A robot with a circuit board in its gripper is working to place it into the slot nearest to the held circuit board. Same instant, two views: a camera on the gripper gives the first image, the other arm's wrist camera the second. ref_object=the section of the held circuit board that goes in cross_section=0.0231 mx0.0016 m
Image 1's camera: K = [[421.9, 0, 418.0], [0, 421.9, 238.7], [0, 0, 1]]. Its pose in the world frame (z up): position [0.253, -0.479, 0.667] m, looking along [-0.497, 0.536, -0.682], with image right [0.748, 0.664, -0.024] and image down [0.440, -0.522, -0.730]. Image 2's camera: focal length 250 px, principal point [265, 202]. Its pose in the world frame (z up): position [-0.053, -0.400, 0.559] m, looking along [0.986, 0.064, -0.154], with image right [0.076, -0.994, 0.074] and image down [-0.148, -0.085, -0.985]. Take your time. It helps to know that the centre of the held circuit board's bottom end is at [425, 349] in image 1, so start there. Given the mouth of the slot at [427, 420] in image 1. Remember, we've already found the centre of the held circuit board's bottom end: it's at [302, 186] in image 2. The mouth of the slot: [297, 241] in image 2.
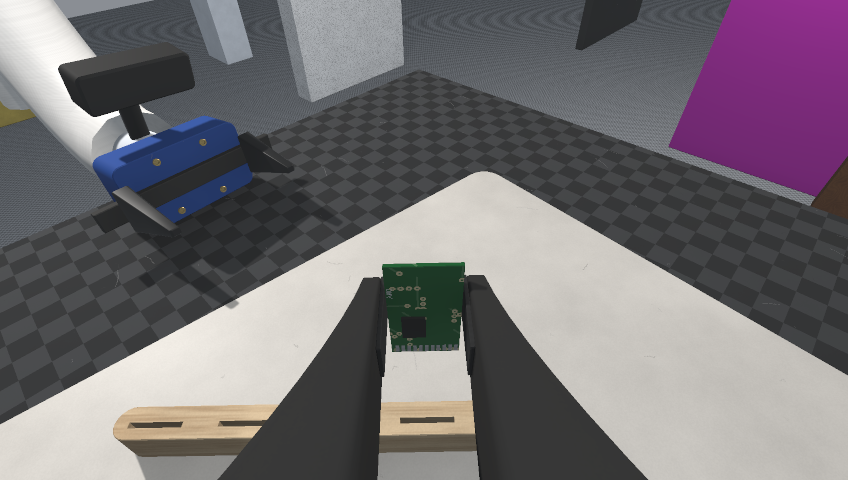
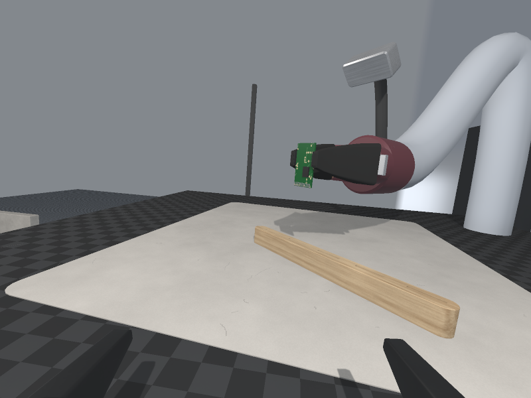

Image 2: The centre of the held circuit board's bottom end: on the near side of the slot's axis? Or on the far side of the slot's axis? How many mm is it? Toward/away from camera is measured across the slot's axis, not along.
0 mm
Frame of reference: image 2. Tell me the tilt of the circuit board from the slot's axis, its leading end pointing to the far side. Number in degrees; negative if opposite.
0
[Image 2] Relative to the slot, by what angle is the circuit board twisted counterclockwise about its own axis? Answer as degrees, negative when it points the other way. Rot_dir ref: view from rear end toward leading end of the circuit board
0
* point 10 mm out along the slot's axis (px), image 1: [426, 409]
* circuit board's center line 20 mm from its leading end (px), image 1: [424, 314]
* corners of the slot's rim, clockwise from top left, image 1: [399, 417], [454, 416], [454, 422], [399, 423]
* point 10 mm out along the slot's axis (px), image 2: [297, 232]
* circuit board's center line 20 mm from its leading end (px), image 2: [304, 166]
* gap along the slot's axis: 57 mm
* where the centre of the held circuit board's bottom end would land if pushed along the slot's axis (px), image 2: [297, 241]
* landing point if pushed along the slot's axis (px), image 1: [427, 420]
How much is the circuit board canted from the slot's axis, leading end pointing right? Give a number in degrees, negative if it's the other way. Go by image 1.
0
